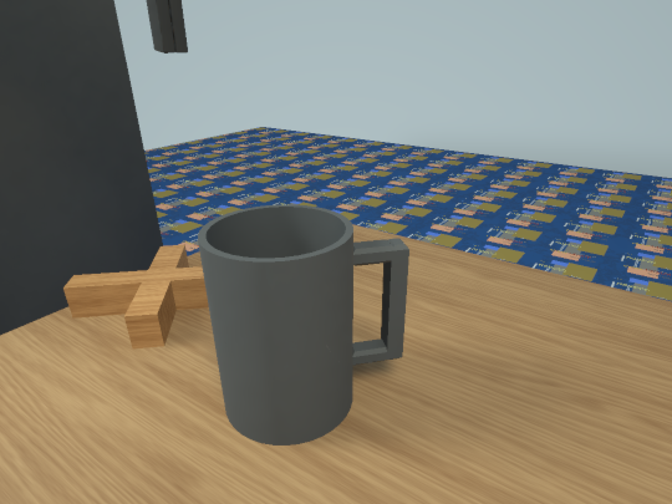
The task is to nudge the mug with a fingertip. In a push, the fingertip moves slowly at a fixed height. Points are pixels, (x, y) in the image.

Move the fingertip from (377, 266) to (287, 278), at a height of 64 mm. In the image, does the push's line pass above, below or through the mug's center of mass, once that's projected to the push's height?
Above it

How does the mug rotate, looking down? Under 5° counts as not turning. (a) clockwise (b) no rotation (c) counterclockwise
c
